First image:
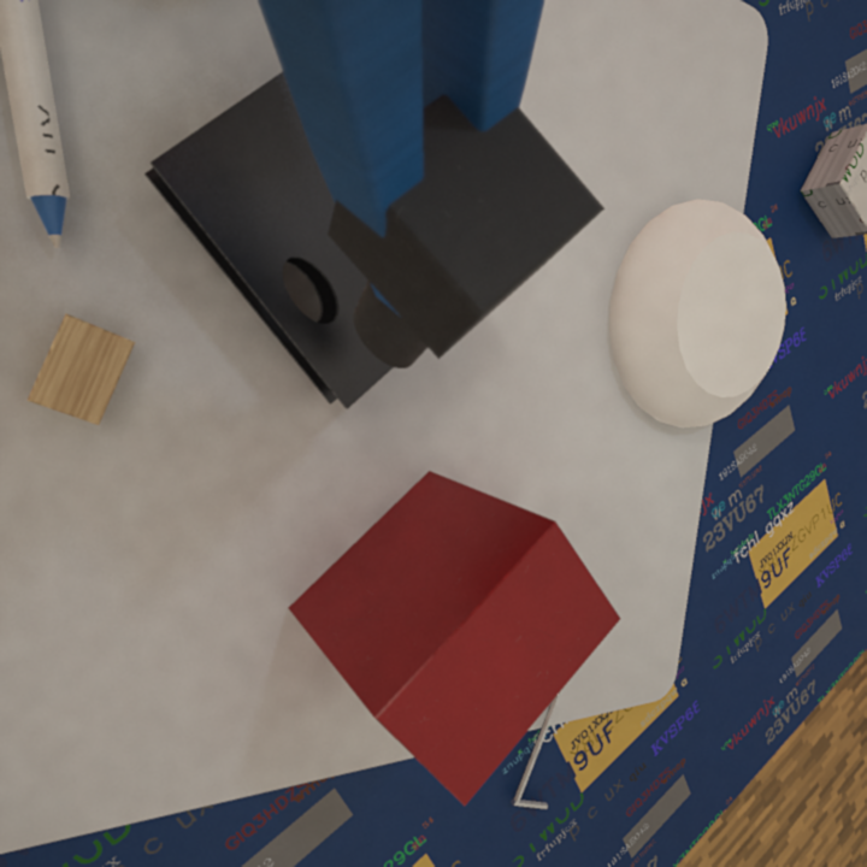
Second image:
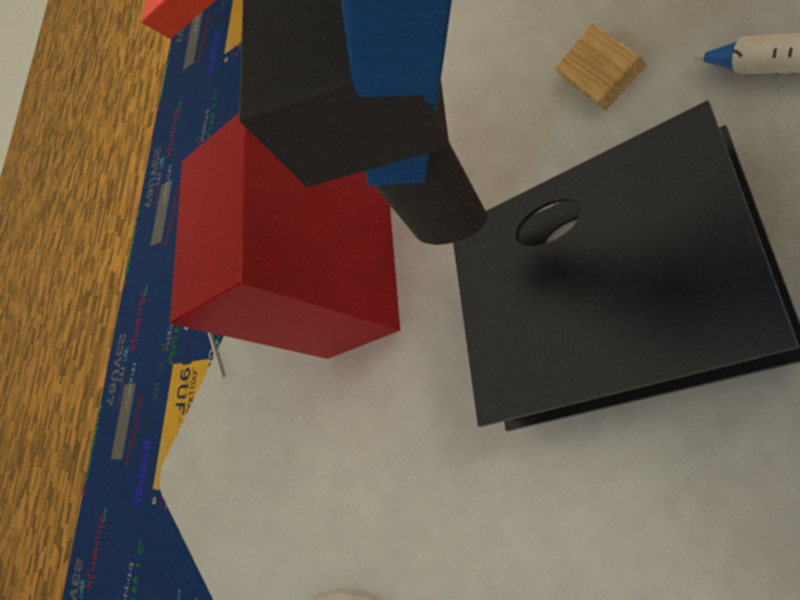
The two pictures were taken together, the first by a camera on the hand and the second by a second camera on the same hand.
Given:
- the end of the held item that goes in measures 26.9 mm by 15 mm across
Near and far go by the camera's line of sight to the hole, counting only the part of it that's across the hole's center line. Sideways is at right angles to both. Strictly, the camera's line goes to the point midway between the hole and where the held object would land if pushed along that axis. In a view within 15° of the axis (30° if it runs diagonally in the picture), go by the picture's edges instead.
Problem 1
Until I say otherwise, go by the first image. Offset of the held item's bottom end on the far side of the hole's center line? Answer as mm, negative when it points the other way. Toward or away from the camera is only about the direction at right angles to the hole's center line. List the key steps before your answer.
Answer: The first image: tip at (383, 336), hole at (311, 291)
The second image: tip at (451, 225), hole at (546, 222)
Let g be the gap along the axis, d the offset away from the first image's camera, and s the offset downward in the first image
s ≈ 16.8 mm
In the first image it looks 21.3 mm out along the axis: 0.32 g + 0.94 d - 0.1 s = 21.3
In the second image it looks 27.4 mm out along the axis: 0.6 g - 0.22 d + 0.77 s = 27.4
Solving: g = 29.4 mm, d = 14.4 mm
So: +14.4

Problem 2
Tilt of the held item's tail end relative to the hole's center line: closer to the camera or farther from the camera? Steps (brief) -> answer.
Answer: Tip at (383, 336)
50 mm back along its center line: (419, 283)
If it were straight, that would be at (460, 339)
The difference has a component of 32.0 px closer to the camera
At about 3.23 px/mm, that's 32.0 / 3.23 = 9.9 mm
Its tail end leans asin(9.9 / 50) = 11° that way, so its tip points farther from the camera
So: closer

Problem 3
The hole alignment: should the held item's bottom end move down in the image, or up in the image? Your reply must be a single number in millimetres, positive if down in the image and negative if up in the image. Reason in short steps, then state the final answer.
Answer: Tip at (383, 336), hole at (311, 291)
Gap along the axis ≈ 29.5 mm
Pushed straight in, it lands at (351, 335)
Its miss has a component of 46.2 px down in the image
Scale that way ≈ 2.75 px/mm
Offset = 46.2 / 2.75 = 16.8 mm
So: -16.8

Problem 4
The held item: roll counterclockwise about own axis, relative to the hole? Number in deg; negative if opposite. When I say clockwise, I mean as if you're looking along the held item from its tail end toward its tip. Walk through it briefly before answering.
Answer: Across its tip, its midline runs from (360, 310) to (407, 363)
Matched to the hole, that would run from (359, 310) to (408, 363)
So it's rolled about 1° clockwise
So: -1
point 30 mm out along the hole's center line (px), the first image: (341, 287)
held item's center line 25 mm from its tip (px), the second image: (428, 191)
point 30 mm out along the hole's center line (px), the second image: (501, 193)
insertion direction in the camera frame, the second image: [0.67, 0.25, 0.70]
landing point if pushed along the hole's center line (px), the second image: (498, 249)

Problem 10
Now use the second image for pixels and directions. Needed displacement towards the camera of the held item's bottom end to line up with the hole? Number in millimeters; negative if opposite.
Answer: +13.2

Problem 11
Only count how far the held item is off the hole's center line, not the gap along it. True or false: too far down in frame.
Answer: True

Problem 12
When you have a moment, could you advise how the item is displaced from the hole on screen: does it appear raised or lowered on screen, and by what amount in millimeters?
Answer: Lowered, 17.7 mm
